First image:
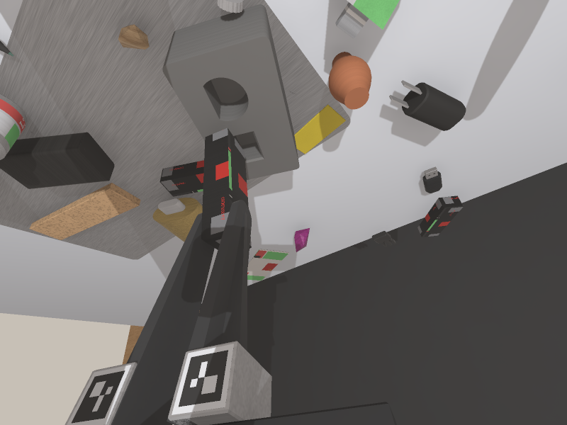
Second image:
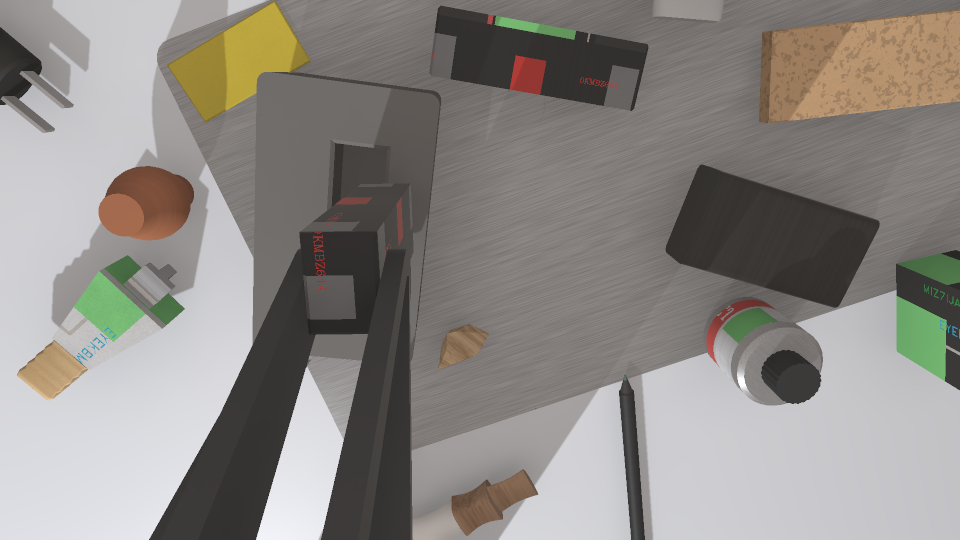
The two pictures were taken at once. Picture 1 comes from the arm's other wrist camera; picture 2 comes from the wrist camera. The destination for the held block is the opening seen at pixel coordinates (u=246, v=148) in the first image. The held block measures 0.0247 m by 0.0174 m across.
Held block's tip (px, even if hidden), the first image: (225, 143)
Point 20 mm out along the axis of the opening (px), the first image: (246, 168)
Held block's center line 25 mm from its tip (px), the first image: (226, 170)
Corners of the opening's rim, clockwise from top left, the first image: (228, 138), (252, 133), (262, 158), (240, 163)
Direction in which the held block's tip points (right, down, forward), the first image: [-0.12, -0.84, 0.53]
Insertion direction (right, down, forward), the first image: [-0.08, -0.84, 0.54]
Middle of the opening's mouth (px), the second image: (358, 182)
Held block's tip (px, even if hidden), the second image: (388, 217)
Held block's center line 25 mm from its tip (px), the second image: (377, 233)
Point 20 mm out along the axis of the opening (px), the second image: (349, 193)
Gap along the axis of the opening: 2.4 mm
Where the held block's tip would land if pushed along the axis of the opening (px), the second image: (388, 216)
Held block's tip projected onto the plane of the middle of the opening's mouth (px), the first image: (225, 141)
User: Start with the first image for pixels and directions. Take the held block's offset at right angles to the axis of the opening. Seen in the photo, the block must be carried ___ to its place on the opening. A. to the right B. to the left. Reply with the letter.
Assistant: A
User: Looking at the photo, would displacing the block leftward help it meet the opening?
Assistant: No
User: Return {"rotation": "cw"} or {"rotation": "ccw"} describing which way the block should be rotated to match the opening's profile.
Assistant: {"rotation": "cw"}
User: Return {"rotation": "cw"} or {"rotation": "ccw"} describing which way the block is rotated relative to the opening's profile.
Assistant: {"rotation": "ccw"}
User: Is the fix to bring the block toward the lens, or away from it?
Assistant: Away from the lens, 5.8 mm.
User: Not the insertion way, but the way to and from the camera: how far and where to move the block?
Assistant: 5.8 mm farther from the camera
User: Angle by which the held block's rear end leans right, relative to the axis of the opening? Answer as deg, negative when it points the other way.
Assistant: +2.6
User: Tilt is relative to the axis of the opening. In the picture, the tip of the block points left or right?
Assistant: left
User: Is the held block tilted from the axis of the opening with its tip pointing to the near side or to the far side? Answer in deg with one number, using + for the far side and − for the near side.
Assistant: -0.8
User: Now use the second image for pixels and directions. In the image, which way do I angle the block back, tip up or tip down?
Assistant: Tip up
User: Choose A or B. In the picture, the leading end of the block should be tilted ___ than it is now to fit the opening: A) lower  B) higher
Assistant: B
